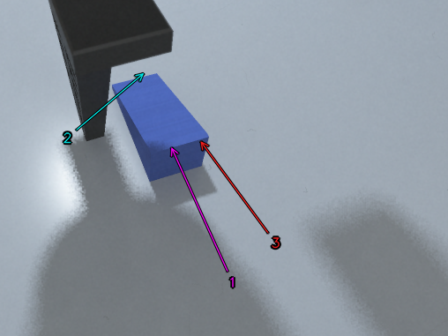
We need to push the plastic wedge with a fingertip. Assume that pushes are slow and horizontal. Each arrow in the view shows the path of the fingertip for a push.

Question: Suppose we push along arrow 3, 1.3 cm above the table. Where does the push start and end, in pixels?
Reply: From [267, 232] to [201, 142]

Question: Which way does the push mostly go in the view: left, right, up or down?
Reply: up

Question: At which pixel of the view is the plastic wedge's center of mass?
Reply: [159, 126]

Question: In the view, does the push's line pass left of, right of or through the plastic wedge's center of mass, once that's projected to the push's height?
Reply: Right of it

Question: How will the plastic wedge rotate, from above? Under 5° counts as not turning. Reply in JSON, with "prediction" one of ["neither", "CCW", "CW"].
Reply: {"prediction": "CCW"}
